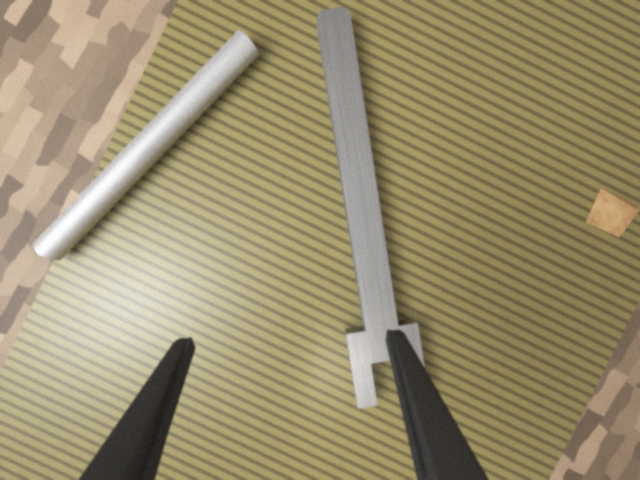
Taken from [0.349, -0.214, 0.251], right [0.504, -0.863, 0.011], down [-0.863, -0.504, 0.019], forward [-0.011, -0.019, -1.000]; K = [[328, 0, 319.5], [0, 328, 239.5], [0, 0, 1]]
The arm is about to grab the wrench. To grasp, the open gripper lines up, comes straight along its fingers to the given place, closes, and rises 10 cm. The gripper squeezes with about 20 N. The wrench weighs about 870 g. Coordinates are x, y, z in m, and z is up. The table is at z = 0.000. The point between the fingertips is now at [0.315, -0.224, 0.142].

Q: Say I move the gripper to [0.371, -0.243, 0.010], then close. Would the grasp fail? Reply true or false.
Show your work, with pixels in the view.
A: Open fingertips: [322, 229] and [409, 226]
Their height above the table: 0.010 m
Way in: clear.
The fingers overlap it by 0.007 m from their tips.
Width at the pads: 0.024 m
Once gripped, the pads press on it about 5° from head-on.
Weight: about 870 g
Center of mass: [364, 226]
The pads can hold that.
Answer: false

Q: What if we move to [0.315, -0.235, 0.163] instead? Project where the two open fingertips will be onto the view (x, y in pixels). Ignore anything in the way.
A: [201, 388] and [437, 378]

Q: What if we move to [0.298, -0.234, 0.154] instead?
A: [181, 418] and [395, 409]

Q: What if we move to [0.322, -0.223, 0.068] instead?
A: [247, 286] and [362, 281]

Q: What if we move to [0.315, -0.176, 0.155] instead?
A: [35, 274] and [254, 266]
